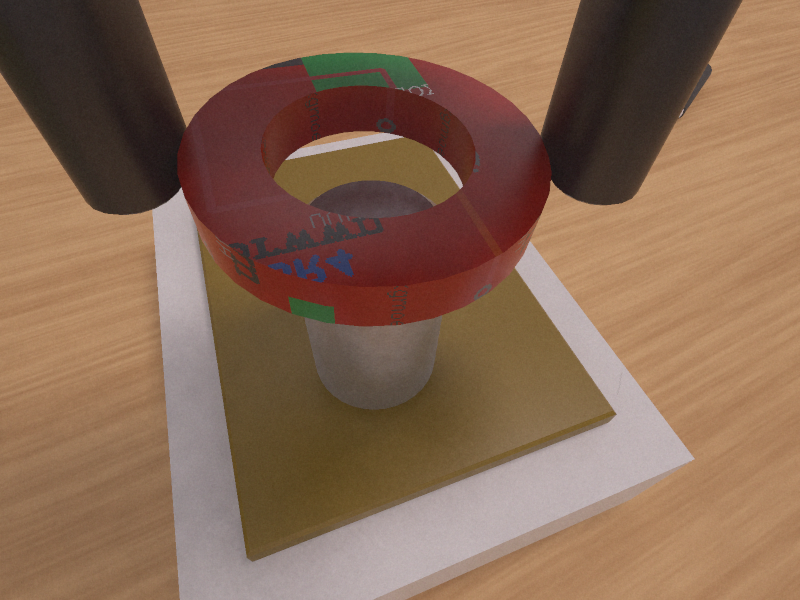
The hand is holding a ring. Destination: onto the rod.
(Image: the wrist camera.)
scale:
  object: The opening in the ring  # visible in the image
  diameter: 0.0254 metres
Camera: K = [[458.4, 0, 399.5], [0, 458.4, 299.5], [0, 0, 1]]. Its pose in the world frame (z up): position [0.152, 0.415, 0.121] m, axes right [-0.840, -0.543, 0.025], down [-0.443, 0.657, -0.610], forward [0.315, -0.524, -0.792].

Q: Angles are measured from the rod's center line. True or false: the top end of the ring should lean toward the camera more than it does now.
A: False
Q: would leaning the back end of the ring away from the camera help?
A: yes
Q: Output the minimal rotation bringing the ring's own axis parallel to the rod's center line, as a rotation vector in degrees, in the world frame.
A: [0, 3, 0]
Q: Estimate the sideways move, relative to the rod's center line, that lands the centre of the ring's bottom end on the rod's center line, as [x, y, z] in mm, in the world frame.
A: [-0.2, 0.1, 0.0]
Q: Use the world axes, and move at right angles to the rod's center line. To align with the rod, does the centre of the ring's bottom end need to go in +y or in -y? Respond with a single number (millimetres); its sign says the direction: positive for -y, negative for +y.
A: -0.1
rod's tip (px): (371, 225)
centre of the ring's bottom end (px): (369, 188)
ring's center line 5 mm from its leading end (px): (369, 157)
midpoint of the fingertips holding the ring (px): (370, 169)
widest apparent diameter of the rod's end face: 142 px
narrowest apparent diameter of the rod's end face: 98 px
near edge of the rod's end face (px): (372, 278)
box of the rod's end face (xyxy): [299, 180, 441, 278]
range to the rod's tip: 6.6 cm
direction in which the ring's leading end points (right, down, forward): [-0.07, 0.58, 0.81]
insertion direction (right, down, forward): [-0.03, 0.61, 0.79]
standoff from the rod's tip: 6.2 mm
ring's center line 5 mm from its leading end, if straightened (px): (368, 156)
